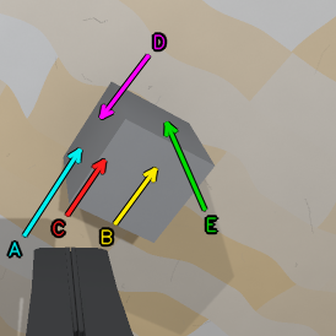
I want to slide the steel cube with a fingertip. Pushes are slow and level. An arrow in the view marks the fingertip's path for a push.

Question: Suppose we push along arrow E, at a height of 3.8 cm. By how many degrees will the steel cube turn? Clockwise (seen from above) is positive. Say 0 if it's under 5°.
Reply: -45
